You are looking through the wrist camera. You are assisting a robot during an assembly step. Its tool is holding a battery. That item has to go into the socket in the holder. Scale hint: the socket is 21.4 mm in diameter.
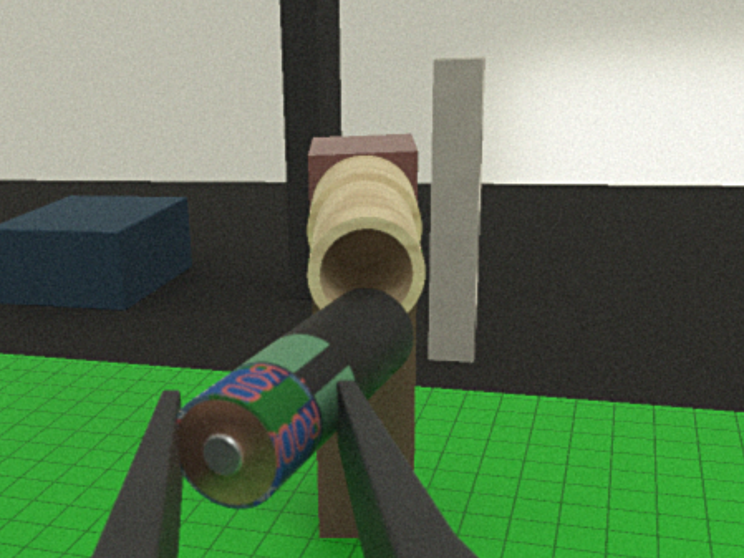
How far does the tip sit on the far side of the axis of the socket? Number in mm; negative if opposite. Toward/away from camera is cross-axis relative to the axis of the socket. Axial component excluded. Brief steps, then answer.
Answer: Tip at (369, 332), socket at (365, 274)
Gap along the axis ≈ 10.3 mm
Pushed straight in, it lands at (368, 318)
Its miss has a component of 44.2 px to the far side
Scale that way ≈ 4.14 px/mm
Offset = 44.2 / 4.14 = 10.7 mm
Answer: +10.7
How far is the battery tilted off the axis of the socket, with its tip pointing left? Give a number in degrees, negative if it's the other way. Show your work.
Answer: Tip at (369, 332)
50 mm back along its center line: (275, 411)
If it were straight, that would be at (372, 422)
The difference has a component of 97.6 px left
At about 5.55 px/mm, that's 97.6 / 5.55 = 17.6 mm
Its back end leans asin(17.6 / 50) = 21° that way, so its tip points right
Answer: -21
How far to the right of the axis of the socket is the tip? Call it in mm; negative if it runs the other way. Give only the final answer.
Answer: +0.2
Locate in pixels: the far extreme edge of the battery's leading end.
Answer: (370, 376)
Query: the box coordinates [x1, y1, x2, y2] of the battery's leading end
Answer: [325, 287, 414, 376]
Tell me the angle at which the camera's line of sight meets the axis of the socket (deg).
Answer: 15
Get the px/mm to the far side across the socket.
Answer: 4.2
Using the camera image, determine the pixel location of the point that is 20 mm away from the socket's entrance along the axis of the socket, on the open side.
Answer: (367, 299)
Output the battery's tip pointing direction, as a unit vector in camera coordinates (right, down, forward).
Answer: [0.46, -0.34, 0.82]
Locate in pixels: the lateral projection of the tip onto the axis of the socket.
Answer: (366, 286)
